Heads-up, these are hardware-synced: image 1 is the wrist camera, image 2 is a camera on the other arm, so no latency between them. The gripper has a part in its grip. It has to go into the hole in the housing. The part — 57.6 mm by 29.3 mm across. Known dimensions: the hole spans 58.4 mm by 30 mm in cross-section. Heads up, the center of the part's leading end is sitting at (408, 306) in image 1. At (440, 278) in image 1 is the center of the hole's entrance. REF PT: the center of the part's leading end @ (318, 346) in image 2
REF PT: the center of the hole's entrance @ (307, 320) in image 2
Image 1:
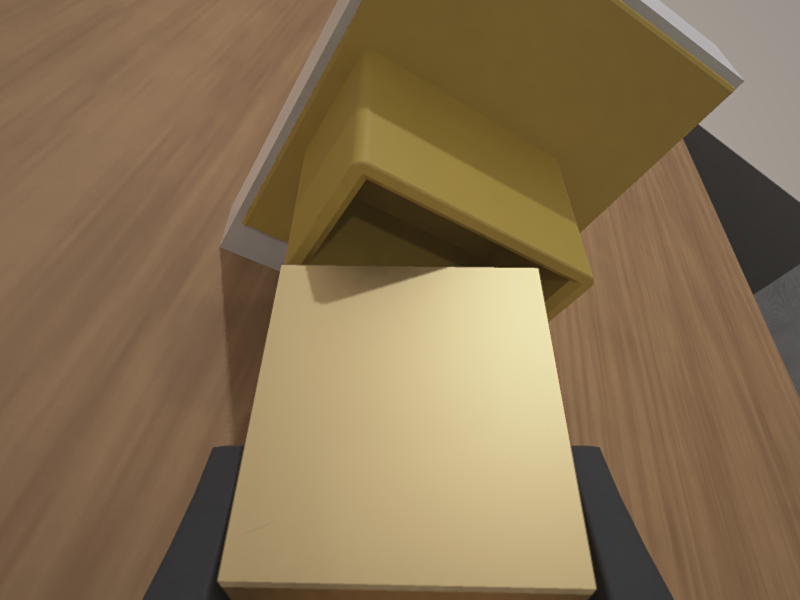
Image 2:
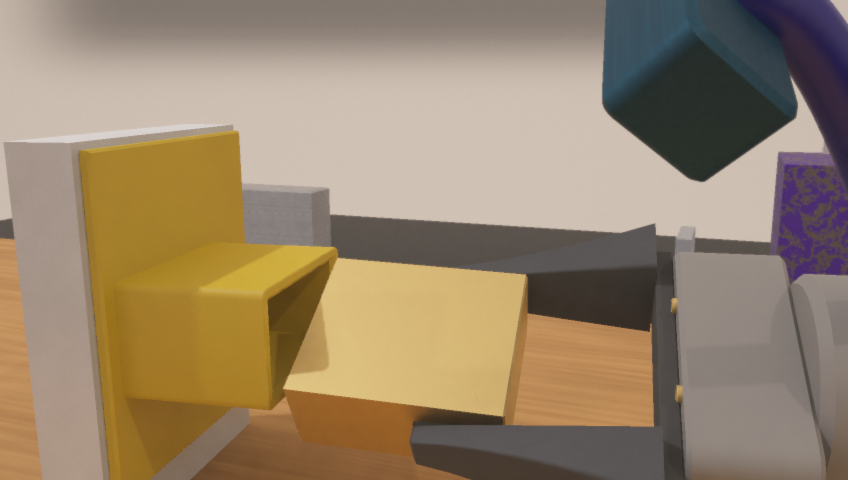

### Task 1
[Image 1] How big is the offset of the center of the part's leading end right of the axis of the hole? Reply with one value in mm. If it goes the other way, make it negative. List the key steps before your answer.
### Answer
Leading end at (408, 306), hole at (440, 278)
Gap along the axis ≈ 5.8 mm
Pushed straight in, it lands at (408, 289)
Its miss has a component of 32.1 px left
Scale that way ≈ 4.04 px/mm
Offset = 32.1 / 4.04 = 7.9 mm
Answer: -7.9
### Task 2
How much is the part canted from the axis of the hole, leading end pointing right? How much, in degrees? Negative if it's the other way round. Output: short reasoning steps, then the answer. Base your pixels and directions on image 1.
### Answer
Leading end at (408, 306)
50 mm back along its center line: (406, 507)
If it were straight, that would be at (411, 502)
The difference has a component of 5.8 px left
At about 5.3 px/mm, that's 5.8 / 5.3 = 1.1 mm
Its tail end leans asin(1.1 / 50) = 1° that way, so its leading end points right
Answer: 1
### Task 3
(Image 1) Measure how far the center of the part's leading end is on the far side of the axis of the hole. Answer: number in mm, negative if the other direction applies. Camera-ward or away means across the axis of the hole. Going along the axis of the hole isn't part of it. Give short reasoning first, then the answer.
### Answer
Image 1: leading end at (408, 306), hole at (440, 278)
Image 2: leading end at (318, 346), hole at (307, 320)
Let g be the gap along the axis, d the offset away from image 1's camera, and s the offset to the right in image 1
s ≈ -7.9 mm
In image 1 it looks 6.3 mm out along the axis: 0.71 g + 0.71 d + 0.03 s = 6.3
In image 2 it looks 4.7 mm out along the axis: 0.93 g + 0.29 d + 0.22 s = 4.7
Solving: g = 5.9 mm, d = 3.3 mm
Answer: 3.3
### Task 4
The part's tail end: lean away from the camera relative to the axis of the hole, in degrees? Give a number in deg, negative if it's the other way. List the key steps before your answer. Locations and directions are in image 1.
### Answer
If it were straight, the part would be seen about 47° from end-on
It's seen about 50° from end-on
Its tail end leans 50 - 47 = 3° away from the camera, so its leading end points towards the camera
Answer: 3
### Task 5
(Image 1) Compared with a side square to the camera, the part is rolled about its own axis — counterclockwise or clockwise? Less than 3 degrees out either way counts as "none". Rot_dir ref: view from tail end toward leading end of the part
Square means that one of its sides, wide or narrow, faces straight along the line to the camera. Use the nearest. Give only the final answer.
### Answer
none
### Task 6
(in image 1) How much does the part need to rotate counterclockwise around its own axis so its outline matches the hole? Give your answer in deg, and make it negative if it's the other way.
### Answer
-32
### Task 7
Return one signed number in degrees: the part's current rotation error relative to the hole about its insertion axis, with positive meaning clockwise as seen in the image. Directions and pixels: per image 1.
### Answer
-32
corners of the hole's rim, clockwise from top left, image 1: (366, 184), (571, 285), (496, 350), (305, 271)
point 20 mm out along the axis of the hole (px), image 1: (444, 341)
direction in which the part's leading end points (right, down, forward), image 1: [0.02, -0.76, 0.65]
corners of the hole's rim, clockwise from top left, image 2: (270, 302), (334, 260), (336, 335), (274, 393)
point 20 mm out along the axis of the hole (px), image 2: (361, 324)
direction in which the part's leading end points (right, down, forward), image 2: [-0.98, -0.08, 0.20]
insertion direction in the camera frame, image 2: [-0.98, -0.04, 0.21]
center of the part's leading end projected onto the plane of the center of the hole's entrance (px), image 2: (303, 344)
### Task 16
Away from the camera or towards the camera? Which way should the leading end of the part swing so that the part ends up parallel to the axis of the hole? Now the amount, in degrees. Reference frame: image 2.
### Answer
1 degree away
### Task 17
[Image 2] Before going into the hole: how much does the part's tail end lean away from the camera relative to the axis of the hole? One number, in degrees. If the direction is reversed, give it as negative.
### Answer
1
